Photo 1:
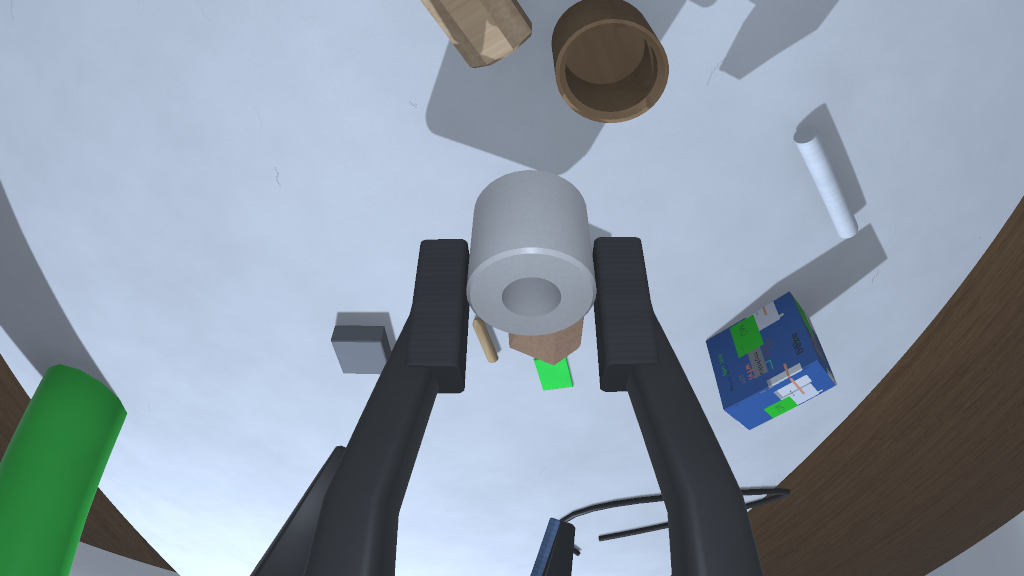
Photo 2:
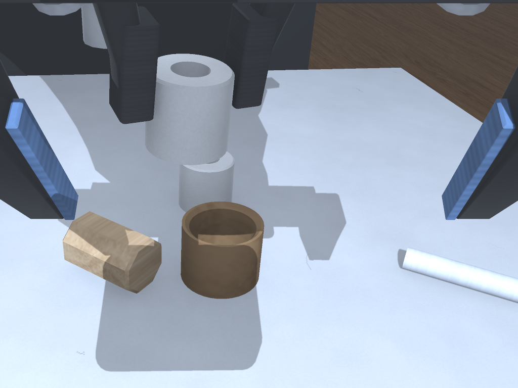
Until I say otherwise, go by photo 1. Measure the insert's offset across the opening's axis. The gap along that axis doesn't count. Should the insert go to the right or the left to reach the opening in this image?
The right

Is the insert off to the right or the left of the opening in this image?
The left

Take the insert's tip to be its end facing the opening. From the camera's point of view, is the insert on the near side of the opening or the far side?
The far side.

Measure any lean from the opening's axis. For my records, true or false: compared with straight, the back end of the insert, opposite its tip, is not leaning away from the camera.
False

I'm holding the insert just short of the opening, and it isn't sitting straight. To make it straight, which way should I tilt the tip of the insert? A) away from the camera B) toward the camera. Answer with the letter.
A
